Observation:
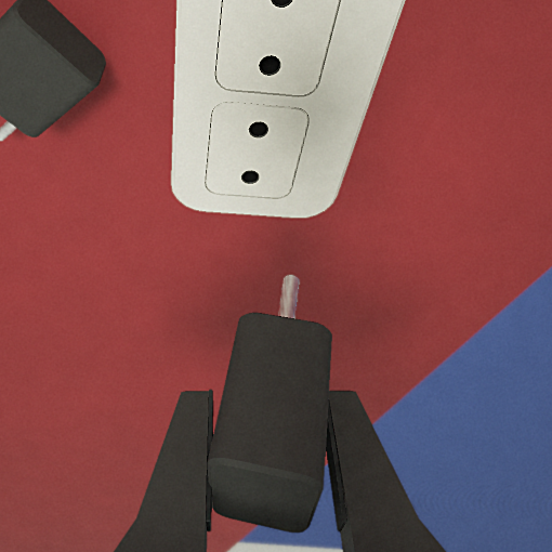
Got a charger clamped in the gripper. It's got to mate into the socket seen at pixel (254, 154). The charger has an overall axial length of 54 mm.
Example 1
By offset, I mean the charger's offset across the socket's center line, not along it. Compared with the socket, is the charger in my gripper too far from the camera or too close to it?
It's too far from the camera.

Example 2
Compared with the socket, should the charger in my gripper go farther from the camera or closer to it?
It should go closer to the camera.

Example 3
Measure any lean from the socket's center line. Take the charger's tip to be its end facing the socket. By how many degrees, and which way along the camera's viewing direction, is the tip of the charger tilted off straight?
3° away from the camera

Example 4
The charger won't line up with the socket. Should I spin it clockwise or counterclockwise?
Spin it 6° clockwise.

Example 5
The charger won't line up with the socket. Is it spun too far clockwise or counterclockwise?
It's spun 6° too far counterclockwise.

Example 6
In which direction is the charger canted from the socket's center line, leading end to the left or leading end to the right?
Right
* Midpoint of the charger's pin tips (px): (288, 299)
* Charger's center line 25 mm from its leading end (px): (278, 377)
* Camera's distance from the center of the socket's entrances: 15.9 cm
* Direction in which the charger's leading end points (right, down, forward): [0.20, -0.67, 0.71]

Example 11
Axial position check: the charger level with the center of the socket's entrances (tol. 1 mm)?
No
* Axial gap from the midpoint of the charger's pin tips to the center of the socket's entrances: 40.0 mm
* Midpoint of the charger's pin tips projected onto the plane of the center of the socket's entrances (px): (278, 205)
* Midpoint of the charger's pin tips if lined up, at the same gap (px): (260, 249)
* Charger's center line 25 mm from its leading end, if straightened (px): (297, 380)
